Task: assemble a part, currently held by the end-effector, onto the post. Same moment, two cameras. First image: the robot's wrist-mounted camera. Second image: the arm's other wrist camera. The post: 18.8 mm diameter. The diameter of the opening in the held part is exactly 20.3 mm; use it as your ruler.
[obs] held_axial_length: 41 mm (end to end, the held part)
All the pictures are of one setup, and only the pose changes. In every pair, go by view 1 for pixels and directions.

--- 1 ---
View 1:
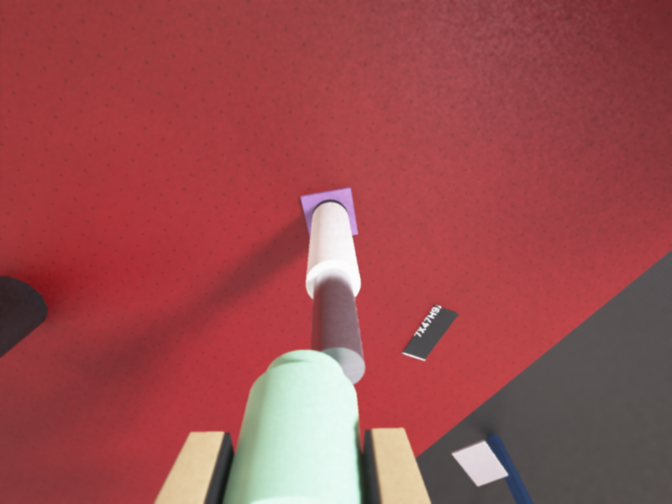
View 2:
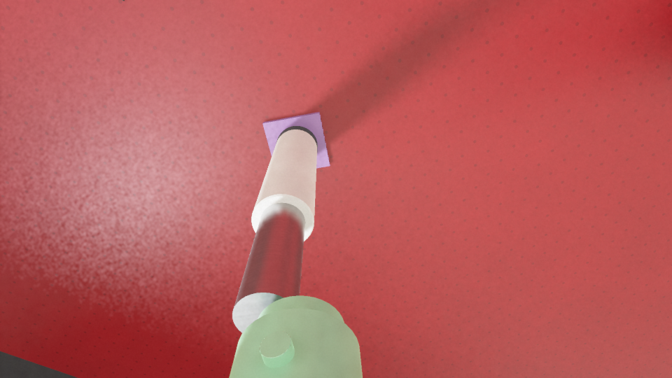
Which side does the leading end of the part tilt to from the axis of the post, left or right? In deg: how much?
0°
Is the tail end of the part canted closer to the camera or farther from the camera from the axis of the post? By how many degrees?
0°
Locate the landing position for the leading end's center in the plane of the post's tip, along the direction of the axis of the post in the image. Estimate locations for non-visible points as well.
(305, 368)
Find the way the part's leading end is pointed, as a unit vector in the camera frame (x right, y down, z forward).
[-0.03, -0.45, 0.89]

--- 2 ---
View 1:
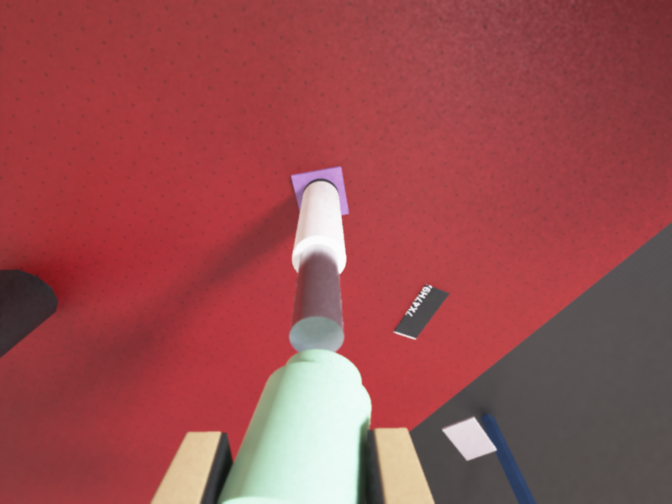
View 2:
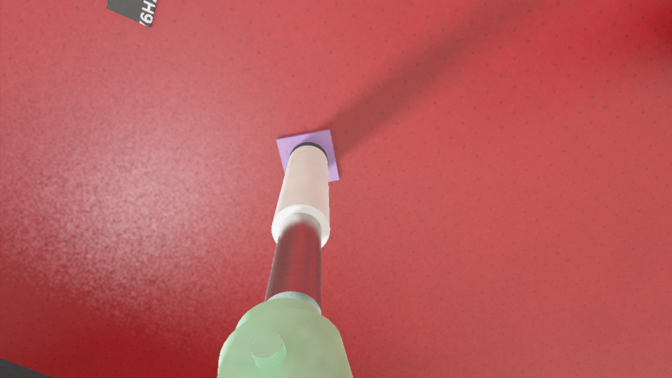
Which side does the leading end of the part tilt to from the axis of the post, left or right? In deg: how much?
10° right
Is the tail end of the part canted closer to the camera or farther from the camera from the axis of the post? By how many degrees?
0°
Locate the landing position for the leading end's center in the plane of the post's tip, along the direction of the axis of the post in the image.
(322, 348)
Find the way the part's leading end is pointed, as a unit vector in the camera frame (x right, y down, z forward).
[0.15, -0.47, 0.87]
